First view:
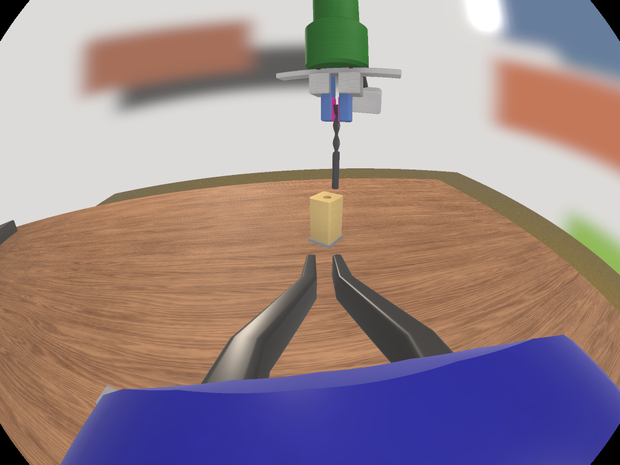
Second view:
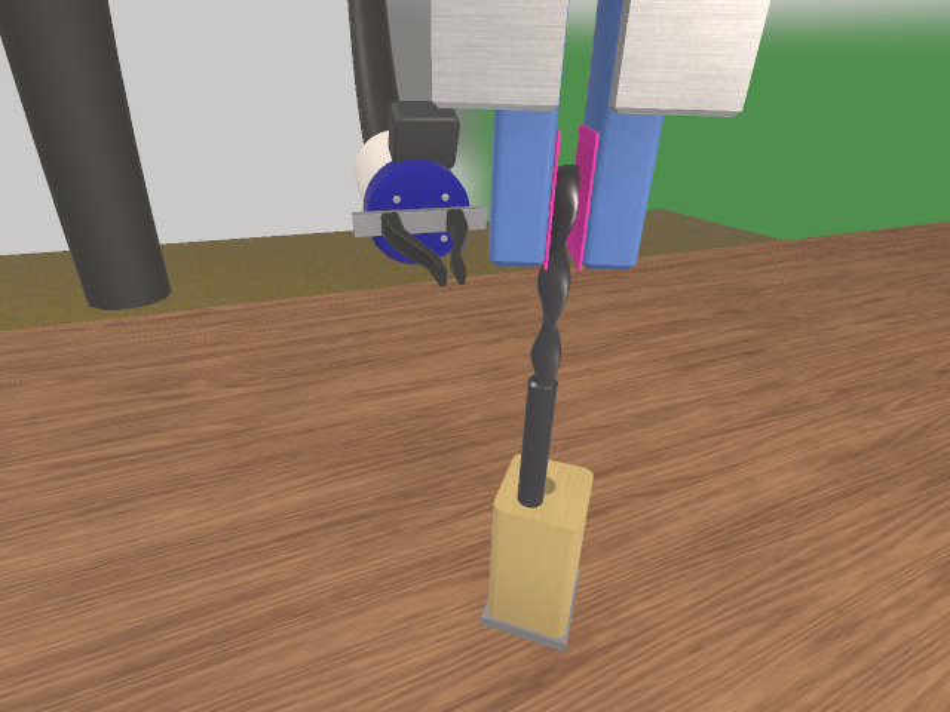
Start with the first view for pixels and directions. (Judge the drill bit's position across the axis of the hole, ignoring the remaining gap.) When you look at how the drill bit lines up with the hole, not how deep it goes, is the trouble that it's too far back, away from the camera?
Yes
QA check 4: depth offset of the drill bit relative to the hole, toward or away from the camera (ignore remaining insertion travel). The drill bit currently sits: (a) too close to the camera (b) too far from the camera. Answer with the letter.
b
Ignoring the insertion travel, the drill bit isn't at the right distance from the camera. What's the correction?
Bring it closer to the camera.
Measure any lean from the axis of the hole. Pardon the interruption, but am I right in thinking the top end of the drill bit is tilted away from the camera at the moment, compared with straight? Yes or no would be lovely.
Yes
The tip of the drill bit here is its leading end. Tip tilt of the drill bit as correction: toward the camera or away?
As correction, the tip should be tilted 2.0° away from the camera.
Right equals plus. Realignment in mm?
-8.8 mm
